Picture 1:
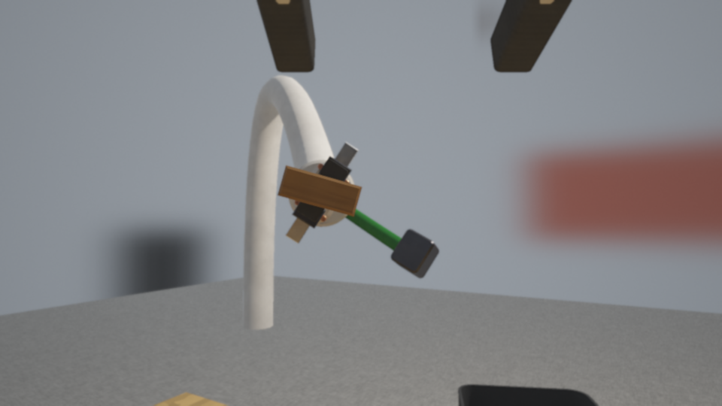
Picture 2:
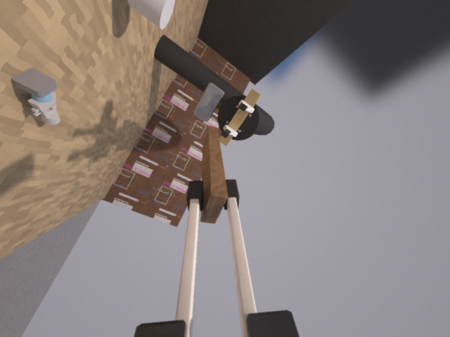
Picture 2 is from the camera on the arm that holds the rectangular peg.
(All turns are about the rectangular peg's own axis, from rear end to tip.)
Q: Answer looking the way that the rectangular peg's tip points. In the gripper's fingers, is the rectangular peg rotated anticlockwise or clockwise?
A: clockwise
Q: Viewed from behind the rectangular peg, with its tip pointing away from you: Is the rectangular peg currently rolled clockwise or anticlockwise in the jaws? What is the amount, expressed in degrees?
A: clockwise, 17°
